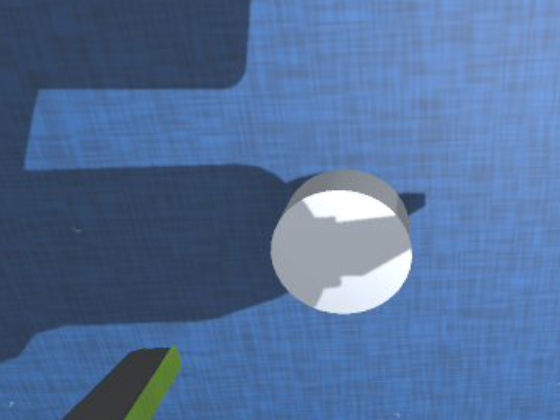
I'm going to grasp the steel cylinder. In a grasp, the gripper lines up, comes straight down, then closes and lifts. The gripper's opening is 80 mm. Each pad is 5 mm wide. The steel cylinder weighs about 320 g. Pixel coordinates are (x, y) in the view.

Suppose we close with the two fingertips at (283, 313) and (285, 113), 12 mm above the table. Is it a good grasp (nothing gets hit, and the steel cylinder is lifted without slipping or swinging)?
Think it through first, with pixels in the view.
Way in: clear.
The fingers overlap it by 10 mm from their tips.
They only catch its edge, so the first finger pushes it aside.
Answer: No
